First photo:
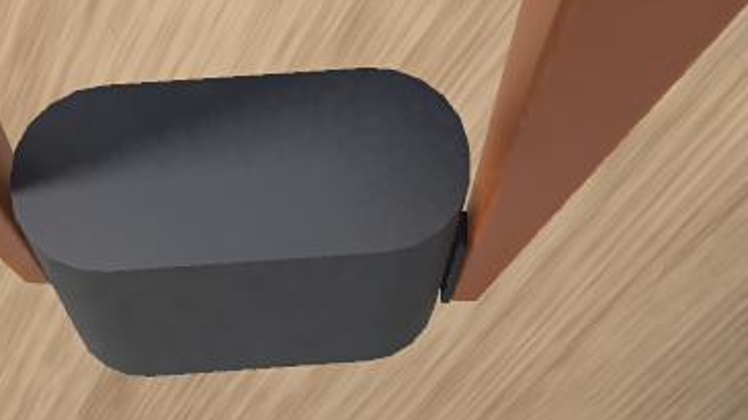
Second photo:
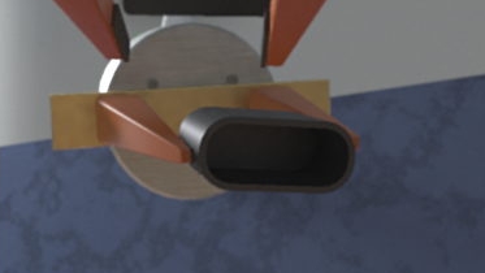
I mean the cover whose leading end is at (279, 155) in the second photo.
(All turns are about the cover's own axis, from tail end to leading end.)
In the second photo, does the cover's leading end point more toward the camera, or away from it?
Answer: toward
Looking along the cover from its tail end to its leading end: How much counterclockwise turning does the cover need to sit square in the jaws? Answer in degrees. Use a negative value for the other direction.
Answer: -7
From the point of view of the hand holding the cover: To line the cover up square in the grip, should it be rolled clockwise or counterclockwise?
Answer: clockwise
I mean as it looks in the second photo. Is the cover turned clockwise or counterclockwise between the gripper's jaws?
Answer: clockwise
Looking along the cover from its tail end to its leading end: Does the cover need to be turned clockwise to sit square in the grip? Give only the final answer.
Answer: yes
